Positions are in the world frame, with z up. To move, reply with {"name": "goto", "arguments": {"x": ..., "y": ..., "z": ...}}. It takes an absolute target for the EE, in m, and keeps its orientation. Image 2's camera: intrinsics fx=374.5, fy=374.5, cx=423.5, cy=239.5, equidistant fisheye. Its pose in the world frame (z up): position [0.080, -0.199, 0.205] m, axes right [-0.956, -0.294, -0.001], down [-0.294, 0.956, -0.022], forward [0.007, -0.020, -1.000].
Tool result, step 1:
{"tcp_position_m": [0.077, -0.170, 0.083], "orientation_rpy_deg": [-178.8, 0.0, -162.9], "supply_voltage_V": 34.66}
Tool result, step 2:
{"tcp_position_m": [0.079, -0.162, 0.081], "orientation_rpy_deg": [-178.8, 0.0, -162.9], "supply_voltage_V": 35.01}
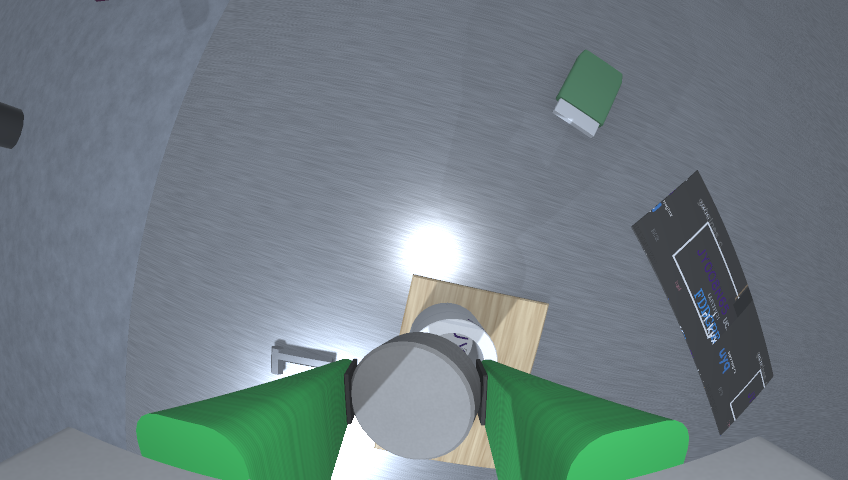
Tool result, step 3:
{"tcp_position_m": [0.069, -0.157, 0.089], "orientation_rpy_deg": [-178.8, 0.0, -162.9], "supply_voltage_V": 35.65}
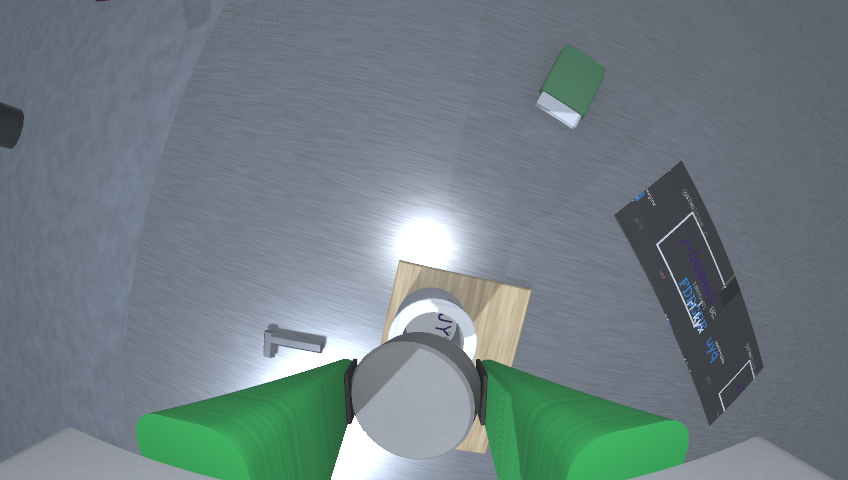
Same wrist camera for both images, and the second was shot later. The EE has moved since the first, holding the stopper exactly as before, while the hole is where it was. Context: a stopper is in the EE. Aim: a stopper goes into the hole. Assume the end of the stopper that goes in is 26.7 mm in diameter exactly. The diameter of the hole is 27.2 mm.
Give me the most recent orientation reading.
[-178.8, 0.0, -162.9]
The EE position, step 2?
[0.079, -0.162, 0.081]
